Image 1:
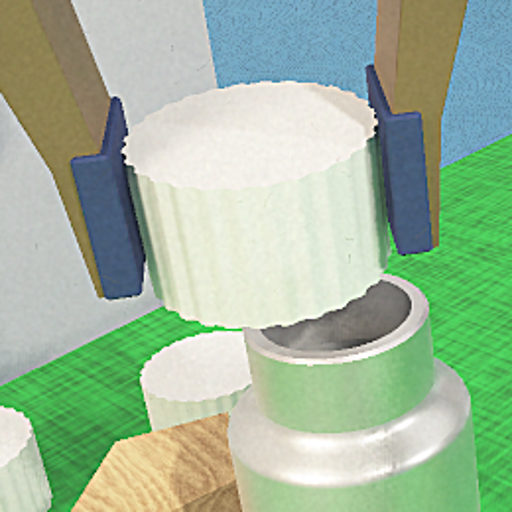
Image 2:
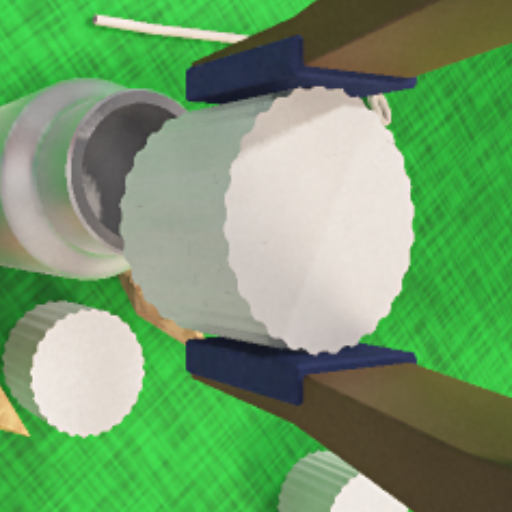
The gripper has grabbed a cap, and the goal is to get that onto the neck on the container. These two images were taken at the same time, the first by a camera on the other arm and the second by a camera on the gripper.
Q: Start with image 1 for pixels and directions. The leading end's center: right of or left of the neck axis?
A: left
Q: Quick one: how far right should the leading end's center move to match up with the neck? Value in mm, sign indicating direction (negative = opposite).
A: +9.6
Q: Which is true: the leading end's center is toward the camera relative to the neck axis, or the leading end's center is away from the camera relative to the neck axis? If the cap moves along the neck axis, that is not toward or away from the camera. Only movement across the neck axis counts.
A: toward
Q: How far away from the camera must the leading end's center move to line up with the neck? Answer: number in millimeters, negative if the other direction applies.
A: +5.0
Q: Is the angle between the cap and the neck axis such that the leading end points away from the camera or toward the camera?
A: away
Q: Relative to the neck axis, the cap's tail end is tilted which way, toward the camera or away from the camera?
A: toward
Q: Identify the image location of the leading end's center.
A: (272, 261)
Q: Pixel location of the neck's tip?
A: (335, 311)
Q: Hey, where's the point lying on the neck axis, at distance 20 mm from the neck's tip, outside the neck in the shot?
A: (321, 211)
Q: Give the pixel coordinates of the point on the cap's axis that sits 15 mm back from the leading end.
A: (259, 183)
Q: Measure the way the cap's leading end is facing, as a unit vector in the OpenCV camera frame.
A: [0.05, 0.85, 0.52]
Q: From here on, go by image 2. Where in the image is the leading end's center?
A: (211, 220)
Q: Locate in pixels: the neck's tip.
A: (144, 172)
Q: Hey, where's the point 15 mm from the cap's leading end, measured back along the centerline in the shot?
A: (276, 220)
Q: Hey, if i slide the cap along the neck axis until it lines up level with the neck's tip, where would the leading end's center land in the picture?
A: (166, 220)
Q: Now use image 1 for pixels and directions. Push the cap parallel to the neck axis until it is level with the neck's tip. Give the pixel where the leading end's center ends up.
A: (284, 333)
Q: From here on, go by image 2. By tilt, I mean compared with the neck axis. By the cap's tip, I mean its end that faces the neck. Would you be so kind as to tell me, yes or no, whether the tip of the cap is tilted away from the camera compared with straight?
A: No
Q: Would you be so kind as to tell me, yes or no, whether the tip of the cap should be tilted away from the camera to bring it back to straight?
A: Yes
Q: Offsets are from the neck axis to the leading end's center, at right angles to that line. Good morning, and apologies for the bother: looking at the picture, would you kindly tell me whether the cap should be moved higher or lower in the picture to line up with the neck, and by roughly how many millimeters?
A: Higher, by 9.8 mm
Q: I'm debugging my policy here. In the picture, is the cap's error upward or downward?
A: Downward
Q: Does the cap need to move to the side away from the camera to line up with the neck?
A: No
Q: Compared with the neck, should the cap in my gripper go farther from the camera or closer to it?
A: It should go closer to the camera.
